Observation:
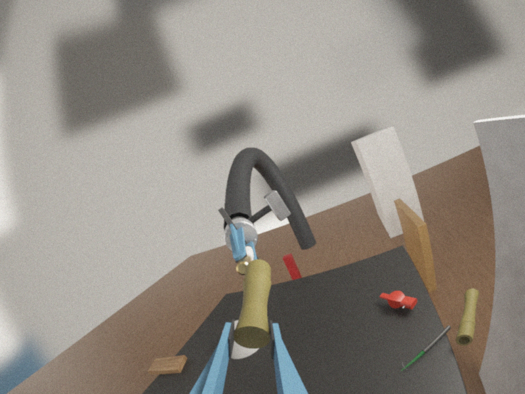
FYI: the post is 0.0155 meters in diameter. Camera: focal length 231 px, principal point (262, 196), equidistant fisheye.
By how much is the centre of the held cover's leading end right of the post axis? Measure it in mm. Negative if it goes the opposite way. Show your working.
Leading end at (258, 269), post at (243, 268)
Gap along the axis ≈ 13.0 mm
Pushed straight on, it lands at (258, 266)
Its miss has a component of 15.1 px right
Scale that way ≈ 0.94 px/mm
Offset = 15.1 / 0.94 = 16.1 mm
Answer: 16.1
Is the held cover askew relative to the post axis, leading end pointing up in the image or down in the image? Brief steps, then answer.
Leading end at (258, 269)
50 mm back along its center line: (255, 302)
If it were straight, that would be at (258, 283)
The difference has a component of 20.0 px down in the image
At about 1.13 px/mm, that's 20.0 / 1.13 = 17.7 mm
Its rear end leans asin(17.7 / 50) = 21° that way, so its leading end points up in the image
Answer: Up
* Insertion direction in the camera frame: [-0.02, 0.09, 1.00]
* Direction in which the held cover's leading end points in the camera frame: [0.04, -0.27, 0.96]
